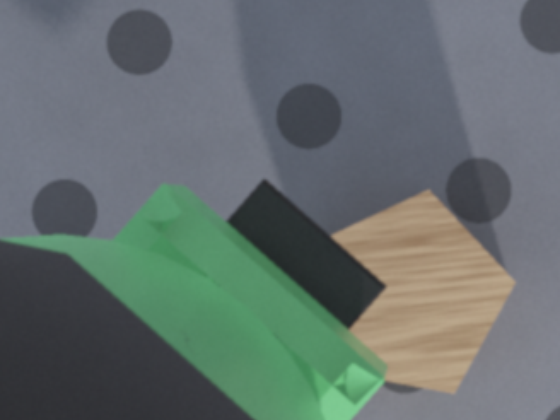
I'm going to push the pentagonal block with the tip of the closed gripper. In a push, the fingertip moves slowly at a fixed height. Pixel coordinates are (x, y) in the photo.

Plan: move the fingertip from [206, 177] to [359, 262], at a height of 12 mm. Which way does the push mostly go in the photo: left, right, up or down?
right

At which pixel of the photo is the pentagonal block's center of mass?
[409, 291]

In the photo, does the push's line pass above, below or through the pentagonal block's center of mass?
Through it

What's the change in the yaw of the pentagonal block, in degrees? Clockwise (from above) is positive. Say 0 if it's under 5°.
0
